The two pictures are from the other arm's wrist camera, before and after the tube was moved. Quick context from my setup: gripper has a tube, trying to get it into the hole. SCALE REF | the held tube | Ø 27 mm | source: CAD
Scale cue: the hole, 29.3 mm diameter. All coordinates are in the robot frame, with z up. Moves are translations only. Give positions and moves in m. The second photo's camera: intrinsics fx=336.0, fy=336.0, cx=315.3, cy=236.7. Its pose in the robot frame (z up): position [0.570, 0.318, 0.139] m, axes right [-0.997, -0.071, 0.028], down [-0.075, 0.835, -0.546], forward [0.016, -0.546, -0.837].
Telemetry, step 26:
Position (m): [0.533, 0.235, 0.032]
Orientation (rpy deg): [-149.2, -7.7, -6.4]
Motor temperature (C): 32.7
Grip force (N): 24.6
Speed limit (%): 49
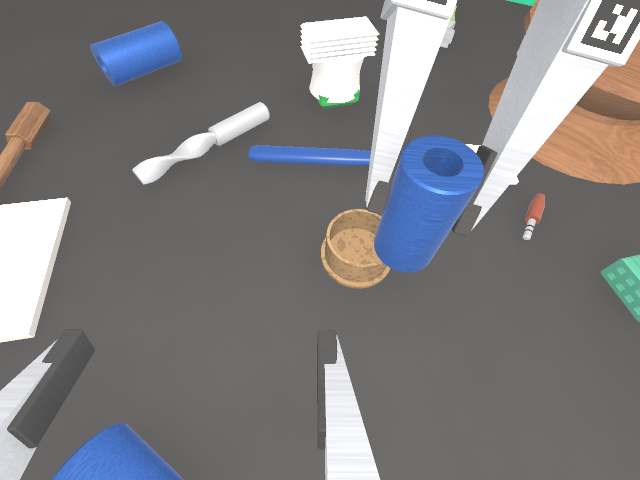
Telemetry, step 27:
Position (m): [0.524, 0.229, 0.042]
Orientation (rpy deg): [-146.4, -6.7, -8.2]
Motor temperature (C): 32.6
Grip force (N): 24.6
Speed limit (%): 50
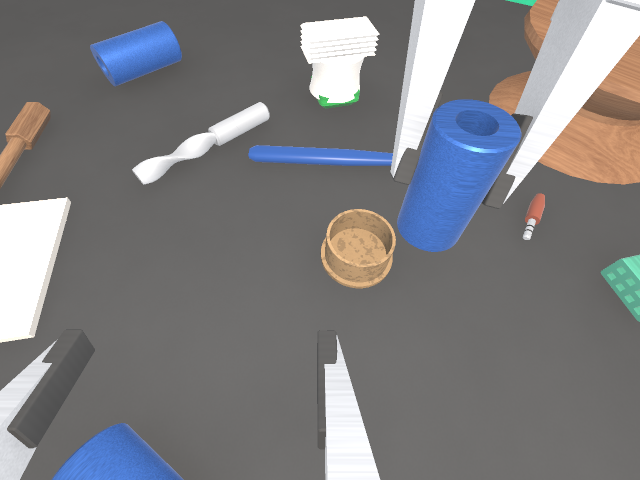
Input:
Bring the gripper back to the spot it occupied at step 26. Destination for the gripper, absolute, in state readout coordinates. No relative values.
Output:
[0.533, 0.235, 0.032]
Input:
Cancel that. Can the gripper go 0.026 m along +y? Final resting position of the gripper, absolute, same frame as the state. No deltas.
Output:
[0.524, 0.255, 0.042]
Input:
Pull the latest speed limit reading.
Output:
50%
